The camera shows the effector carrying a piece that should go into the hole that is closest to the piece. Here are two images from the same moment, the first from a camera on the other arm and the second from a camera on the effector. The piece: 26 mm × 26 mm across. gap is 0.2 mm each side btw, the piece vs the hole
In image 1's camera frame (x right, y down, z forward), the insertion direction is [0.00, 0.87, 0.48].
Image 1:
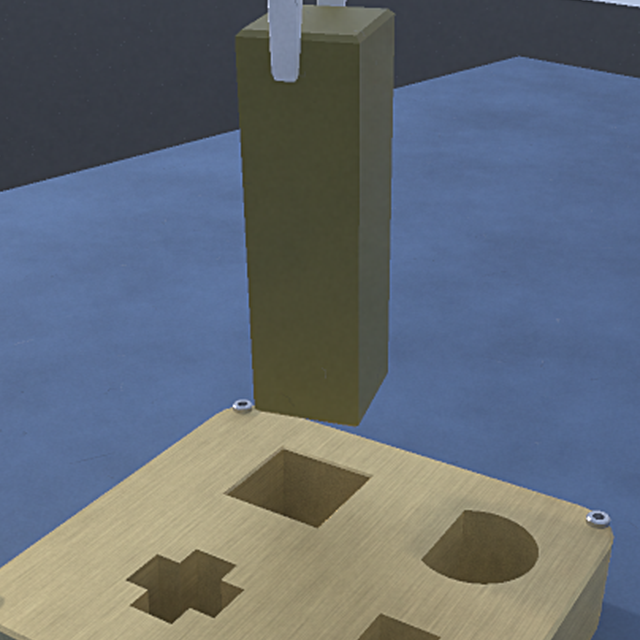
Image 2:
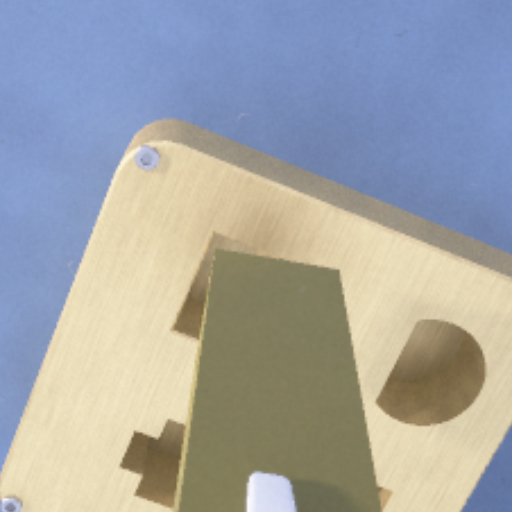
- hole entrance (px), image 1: [299, 484]
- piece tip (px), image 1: [322, 394]
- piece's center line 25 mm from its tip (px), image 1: [321, 303]
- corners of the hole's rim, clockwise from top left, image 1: [225, 493], [283, 446], [371, 475], [317, 526]
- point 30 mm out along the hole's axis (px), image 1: [300, 378]
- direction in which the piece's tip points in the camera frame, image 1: [0.03, 0.85, 0.52]
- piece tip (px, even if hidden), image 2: [265, 312]
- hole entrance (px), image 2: [244, 303]
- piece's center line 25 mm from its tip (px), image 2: [265, 370]
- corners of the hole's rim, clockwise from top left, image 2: [213, 234], [318, 275], [273, 369], [172, 330]
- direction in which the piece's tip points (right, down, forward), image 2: [0.04, -0.38, 0.92]
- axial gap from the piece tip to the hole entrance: 22.3 mm
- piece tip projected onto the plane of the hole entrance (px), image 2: [263, 275]
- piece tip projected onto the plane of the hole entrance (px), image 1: [321, 471]
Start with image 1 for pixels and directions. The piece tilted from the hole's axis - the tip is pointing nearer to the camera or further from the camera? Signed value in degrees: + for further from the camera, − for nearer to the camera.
2.5
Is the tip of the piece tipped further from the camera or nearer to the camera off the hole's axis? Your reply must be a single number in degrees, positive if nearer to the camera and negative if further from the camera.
-2.5
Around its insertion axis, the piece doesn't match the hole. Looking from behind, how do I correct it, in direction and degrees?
Clockwise by 12.7°
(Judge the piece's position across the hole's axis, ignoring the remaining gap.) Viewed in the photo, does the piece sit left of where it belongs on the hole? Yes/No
No
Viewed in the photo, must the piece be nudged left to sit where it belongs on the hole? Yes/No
Yes
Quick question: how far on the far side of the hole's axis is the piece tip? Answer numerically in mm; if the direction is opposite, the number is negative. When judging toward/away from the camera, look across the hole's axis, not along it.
6.4
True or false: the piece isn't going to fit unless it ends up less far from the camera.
True
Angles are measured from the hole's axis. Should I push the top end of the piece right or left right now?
Right
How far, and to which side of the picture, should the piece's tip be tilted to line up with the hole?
1.8° to the left
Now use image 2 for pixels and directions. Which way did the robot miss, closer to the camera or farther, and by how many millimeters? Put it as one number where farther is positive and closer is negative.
-7.0 mm
